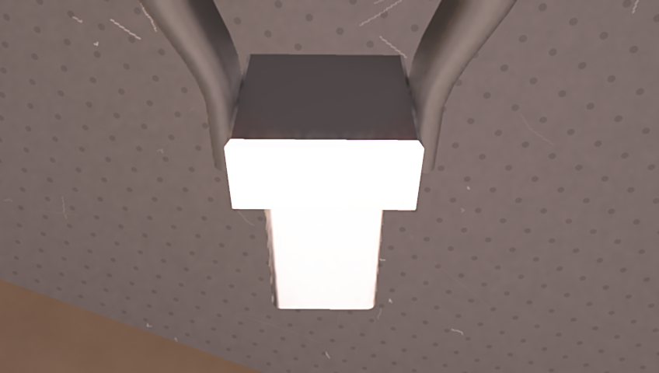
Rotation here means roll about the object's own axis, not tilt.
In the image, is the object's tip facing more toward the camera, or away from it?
Away
